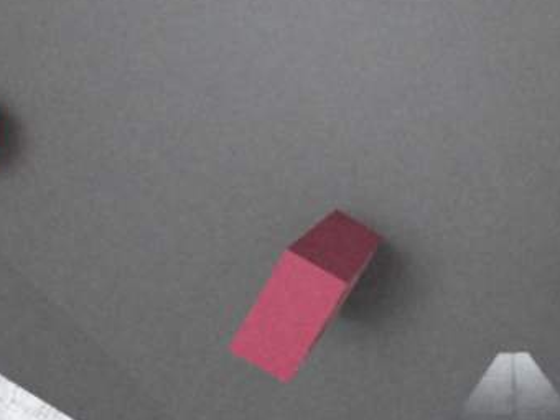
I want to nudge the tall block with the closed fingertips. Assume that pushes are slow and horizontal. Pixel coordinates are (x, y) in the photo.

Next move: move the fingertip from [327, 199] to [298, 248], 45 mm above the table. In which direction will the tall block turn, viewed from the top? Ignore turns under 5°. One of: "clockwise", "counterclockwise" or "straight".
counterclockwise
